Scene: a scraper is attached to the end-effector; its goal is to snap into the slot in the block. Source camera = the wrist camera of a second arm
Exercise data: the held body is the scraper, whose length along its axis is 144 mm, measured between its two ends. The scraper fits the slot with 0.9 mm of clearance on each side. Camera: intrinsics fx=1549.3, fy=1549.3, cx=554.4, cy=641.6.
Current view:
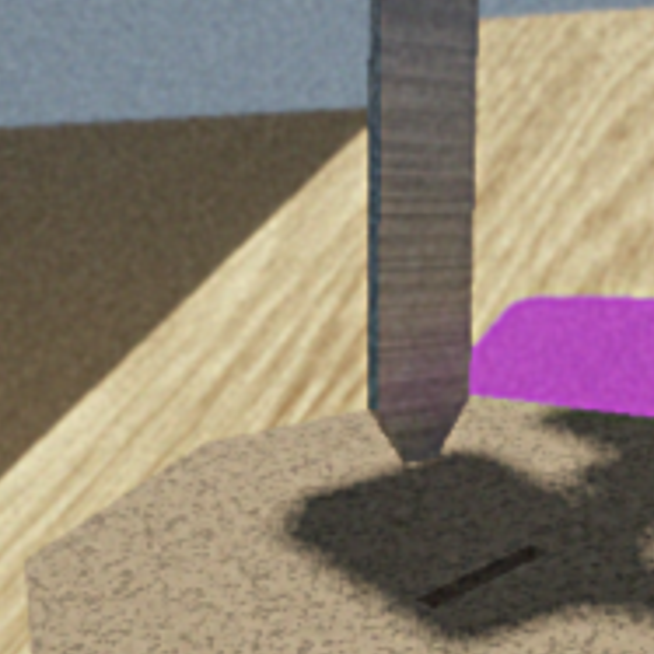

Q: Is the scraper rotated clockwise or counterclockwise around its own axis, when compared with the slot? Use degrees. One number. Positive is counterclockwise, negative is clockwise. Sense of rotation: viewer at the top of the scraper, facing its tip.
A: 13
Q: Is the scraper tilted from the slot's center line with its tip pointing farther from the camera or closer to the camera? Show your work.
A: If it were straight, the scraper would be seen about 66° from end-on
It's seen about 80° from end-on
Its top leans 80 - 66 = 14° farther from the camera, so its tip points closer to the camera
=> Closer
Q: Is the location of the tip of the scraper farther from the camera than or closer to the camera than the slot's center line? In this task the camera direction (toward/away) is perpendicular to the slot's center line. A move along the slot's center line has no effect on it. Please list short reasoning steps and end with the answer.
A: Tip at [419, 459], slot at [483, 575]
Gap along the axis ≈ 15.7 mm
Pushed straight in, it lands at [433, 559]
Its miss has a component of 21.9 px farther from the camera
Scale that way ≈ 3.31 px/mm
Offset = 21.9 / 3.31 = 6.6 mm
=> Farther
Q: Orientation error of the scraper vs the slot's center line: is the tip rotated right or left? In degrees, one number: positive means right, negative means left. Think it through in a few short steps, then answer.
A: Tip at [419, 459]
50 mm back along its center line: [424, 77]
If it were straight, that would be at [365, 86]
The difference has a component of 59.6 px right
At about 7.97 px/mm, that's 59.6 / 7.97 = 7.5 mm
Its top leans asin(7.5 / 50) = 9° that way, so its tip points left
=> -9
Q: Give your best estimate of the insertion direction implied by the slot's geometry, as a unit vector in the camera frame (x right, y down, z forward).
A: [0.09, 0.85, 0.52]
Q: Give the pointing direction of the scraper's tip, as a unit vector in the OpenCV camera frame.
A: [-0.04, 0.96, 0.29]
